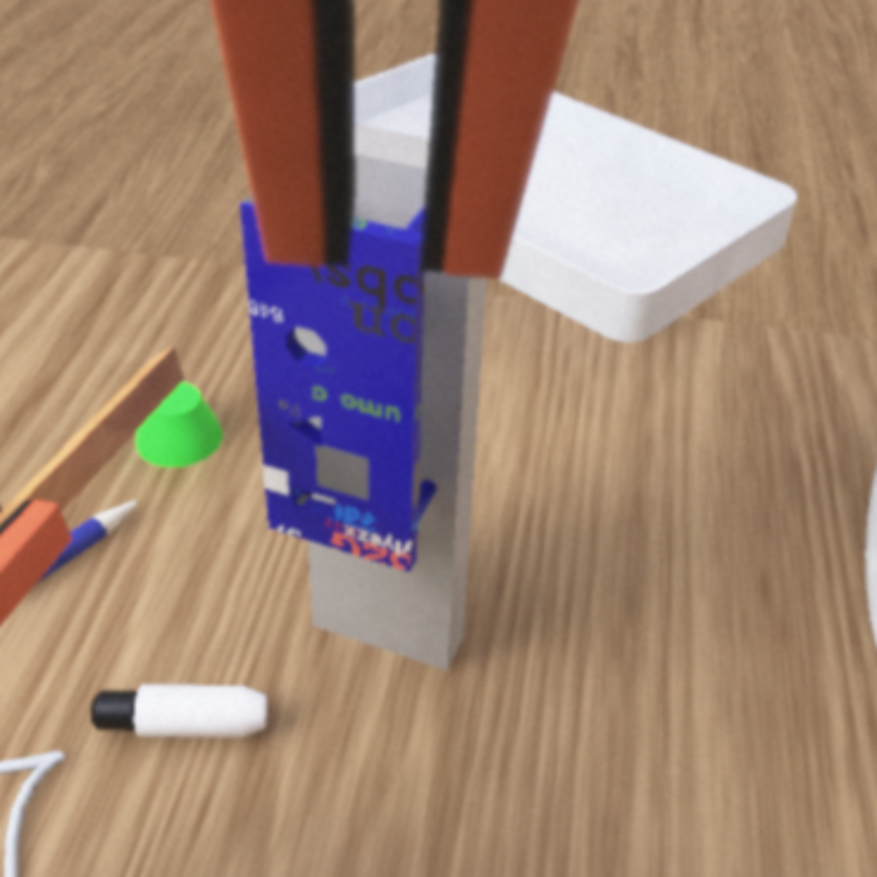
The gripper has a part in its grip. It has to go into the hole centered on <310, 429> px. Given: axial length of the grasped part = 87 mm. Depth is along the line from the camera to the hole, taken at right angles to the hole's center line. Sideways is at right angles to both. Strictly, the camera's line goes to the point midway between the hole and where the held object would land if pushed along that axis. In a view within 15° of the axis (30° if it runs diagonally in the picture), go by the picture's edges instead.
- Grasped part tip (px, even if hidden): [171, 360]
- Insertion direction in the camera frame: [0.37, -0.57, 0.73]
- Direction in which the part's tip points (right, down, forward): [0.37, -0.57, 0.73]
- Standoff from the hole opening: 7 mm
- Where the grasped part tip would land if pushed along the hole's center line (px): [185, 345]
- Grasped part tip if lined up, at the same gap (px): [298, 445]
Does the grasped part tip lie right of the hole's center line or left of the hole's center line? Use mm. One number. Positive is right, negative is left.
-37
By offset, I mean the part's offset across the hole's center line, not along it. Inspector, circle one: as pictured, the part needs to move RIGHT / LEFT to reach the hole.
Right
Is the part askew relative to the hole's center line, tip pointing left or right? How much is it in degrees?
0°
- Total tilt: 0°
